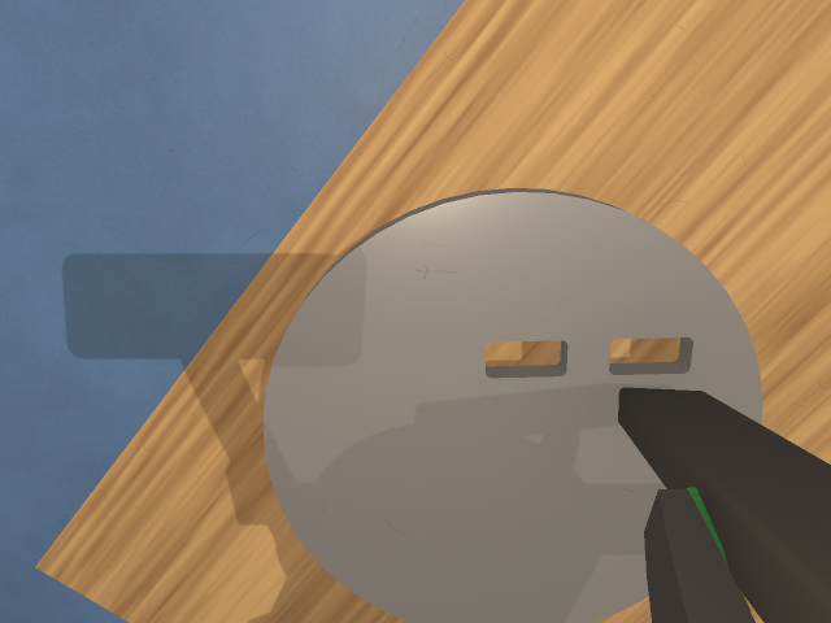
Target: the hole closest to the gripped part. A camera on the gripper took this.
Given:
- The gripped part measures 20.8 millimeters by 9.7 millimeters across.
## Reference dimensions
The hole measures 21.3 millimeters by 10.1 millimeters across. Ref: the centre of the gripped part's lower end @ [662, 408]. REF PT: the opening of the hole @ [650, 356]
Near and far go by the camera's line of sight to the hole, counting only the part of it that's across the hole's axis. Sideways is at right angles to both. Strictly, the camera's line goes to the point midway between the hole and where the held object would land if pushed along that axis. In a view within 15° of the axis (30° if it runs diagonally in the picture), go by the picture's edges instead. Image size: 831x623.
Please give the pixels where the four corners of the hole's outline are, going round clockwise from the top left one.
[611, 339], [693, 337], [689, 373], [608, 375]
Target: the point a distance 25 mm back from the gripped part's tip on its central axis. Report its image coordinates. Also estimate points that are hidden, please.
[688, 431]
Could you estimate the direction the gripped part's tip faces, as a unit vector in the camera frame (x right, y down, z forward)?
[0.16, -0.04, 0.99]
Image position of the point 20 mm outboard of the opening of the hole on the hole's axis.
[681, 388]
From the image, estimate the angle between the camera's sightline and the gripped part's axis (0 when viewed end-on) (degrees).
15.8
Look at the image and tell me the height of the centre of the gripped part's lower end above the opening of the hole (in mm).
11.7
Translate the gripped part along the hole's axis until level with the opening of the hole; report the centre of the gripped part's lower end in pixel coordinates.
[645, 388]
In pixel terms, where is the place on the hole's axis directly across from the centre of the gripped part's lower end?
[667, 374]
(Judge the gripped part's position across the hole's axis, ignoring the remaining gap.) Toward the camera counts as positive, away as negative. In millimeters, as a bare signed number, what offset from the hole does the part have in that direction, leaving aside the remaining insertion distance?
-6.5
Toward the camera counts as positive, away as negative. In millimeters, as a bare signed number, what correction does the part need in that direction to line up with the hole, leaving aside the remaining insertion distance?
6.5
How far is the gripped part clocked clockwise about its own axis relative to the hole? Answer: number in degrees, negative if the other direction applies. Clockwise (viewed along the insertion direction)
1.6
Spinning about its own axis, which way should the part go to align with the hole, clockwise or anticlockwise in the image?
It should go anticlockwise.
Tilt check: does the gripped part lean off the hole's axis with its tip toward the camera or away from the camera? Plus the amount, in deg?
17.6° away
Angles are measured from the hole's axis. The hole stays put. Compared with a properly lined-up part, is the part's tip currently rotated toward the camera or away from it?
The tip is rotated 17.6° away from the camera.
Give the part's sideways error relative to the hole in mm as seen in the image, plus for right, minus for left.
-6.4 mm
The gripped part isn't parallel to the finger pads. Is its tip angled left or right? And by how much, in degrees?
9.2° right
